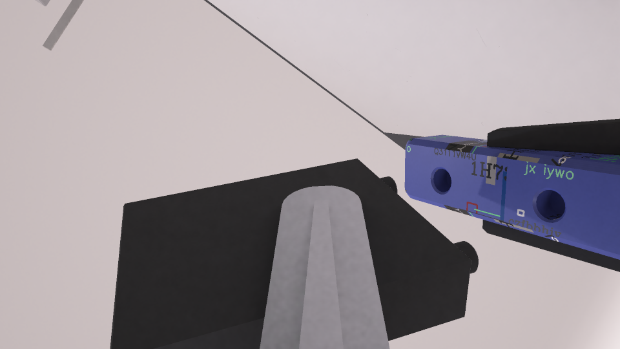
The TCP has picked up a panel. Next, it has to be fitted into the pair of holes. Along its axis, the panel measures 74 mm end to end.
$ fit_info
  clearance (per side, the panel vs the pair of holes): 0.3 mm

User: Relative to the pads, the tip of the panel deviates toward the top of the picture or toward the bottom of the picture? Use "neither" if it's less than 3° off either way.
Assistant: neither
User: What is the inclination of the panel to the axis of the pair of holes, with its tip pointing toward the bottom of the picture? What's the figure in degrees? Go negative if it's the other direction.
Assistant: 0
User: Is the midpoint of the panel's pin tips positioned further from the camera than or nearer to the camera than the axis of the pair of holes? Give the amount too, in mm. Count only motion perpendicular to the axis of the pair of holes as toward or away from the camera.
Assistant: 0.7 mm nearer
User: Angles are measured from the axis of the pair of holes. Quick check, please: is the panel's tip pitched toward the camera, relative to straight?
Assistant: Yes
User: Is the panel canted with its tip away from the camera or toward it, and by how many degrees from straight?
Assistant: Tip toward the camera, 15°
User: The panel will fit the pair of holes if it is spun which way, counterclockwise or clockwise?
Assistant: counterclockwise
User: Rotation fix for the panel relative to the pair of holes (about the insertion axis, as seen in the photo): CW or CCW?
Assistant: CCW
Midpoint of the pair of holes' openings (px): [488, 191]
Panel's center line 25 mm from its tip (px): [336, 239]
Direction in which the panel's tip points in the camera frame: [0.94, -0.19, 0.27]
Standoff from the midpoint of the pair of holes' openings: 26.6 mm
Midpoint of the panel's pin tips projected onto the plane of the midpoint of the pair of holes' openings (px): [493, 201]
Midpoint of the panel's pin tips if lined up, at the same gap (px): [421, 206]
